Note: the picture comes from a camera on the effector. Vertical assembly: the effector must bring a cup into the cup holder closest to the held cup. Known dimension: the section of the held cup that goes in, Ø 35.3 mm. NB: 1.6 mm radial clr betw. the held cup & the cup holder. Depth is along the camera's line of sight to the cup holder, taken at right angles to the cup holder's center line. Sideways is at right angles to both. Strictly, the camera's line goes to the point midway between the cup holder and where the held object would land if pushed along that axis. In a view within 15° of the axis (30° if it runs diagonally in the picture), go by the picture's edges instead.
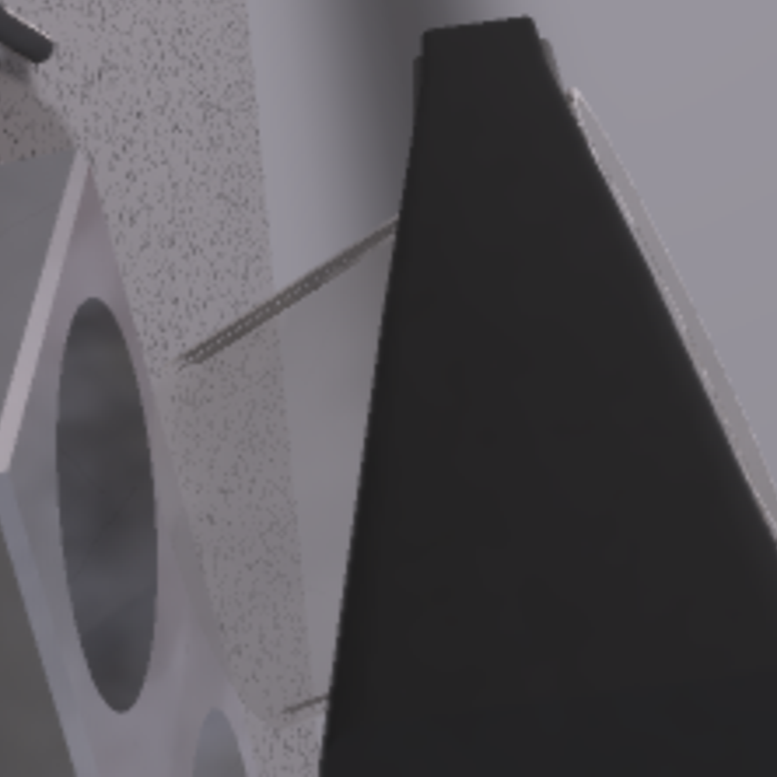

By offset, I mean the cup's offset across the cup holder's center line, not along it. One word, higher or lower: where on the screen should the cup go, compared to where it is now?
higher
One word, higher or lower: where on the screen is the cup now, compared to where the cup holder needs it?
lower
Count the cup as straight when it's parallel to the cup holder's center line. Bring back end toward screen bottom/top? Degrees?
Toward screen bottom, 13°
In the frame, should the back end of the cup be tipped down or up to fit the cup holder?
down
